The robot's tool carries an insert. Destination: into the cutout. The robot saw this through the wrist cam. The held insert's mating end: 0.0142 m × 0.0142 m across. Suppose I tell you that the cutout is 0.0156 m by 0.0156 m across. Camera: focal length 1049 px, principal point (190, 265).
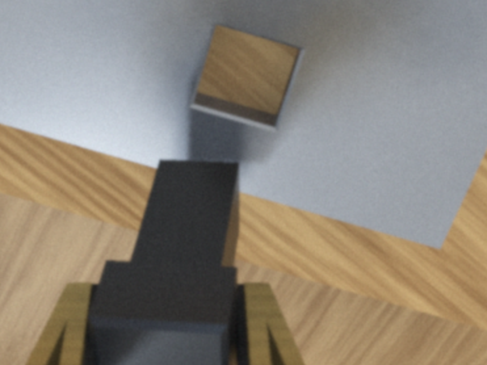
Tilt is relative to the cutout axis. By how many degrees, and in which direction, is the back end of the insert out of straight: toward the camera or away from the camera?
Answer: 6°, away from the camera
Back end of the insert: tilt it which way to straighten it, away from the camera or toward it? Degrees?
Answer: Toward the camera, 6°
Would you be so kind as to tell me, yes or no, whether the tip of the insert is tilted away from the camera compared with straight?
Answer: No
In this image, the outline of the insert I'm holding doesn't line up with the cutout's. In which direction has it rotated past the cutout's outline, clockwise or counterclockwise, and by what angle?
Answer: Counterclockwise, 16°.
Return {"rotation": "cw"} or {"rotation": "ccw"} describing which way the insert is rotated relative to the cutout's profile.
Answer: {"rotation": "ccw"}
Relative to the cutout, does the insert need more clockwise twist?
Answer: Yes.
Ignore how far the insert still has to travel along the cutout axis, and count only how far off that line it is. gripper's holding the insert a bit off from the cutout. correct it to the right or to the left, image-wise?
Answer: to the right
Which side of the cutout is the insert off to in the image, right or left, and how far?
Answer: Left, 4.2 mm
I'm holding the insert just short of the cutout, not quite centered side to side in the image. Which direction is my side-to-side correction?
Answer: Rightward.
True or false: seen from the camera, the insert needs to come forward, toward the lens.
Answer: True
